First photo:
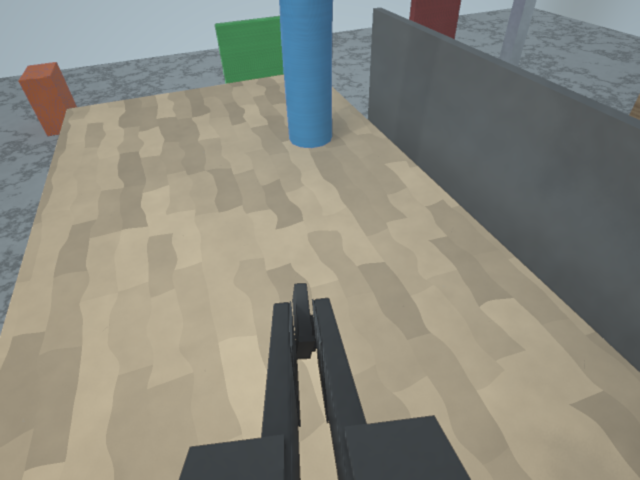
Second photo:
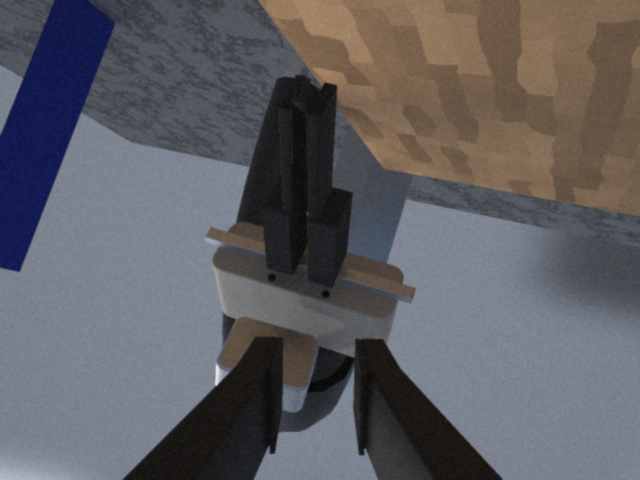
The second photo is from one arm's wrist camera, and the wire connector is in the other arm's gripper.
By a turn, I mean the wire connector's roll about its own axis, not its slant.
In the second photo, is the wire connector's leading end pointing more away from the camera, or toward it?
toward
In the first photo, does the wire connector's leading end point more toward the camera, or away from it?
away
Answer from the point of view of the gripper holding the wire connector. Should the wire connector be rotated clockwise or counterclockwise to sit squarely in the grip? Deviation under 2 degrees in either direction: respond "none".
counterclockwise
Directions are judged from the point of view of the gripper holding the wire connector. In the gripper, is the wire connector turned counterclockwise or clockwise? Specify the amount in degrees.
8 degrees clockwise
